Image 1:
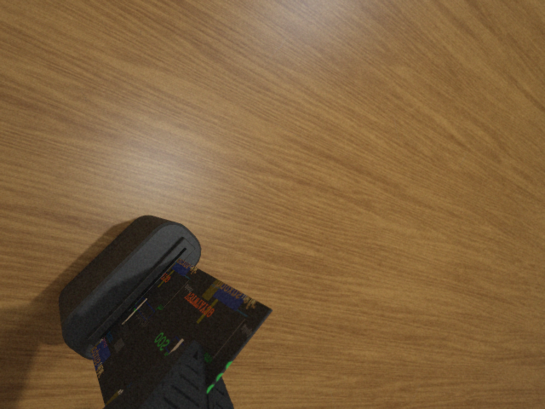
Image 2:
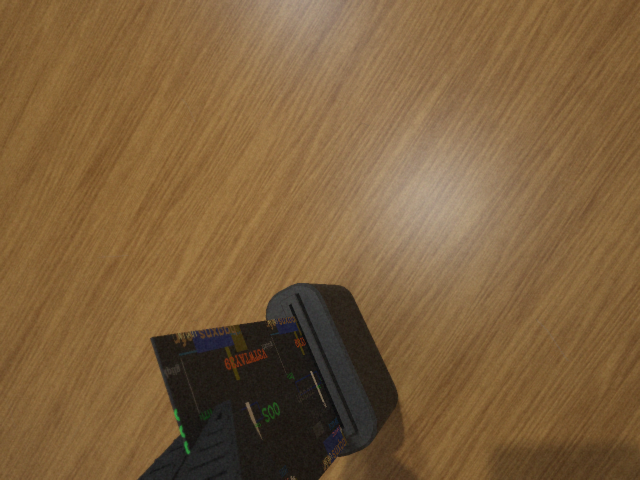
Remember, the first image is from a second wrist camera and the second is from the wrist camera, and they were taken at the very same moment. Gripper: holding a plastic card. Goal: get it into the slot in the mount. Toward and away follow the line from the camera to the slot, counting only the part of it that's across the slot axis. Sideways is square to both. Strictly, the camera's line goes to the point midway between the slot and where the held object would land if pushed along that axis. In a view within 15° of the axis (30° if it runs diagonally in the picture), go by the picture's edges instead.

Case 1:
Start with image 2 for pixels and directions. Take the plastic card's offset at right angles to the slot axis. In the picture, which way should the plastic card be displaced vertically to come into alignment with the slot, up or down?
Up
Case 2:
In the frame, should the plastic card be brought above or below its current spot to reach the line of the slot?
Above
